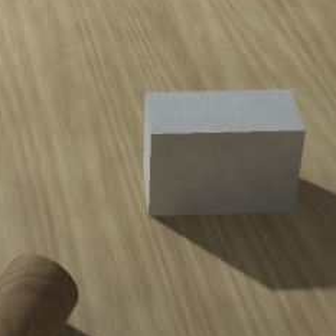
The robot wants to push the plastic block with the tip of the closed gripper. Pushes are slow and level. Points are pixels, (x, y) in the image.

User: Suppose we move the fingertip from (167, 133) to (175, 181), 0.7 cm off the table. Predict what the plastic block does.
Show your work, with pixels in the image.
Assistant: In the image, it goes mostly down.
The center of mass is at (219, 152). Projected to the push's height, it's at (217, 178).
The push's line passes left of the center of mass.
Pushing down, left of the center of mass, turns it counterclockwise.
Answer: It slides, and turns counterclockwise by about 45° (seen from above).
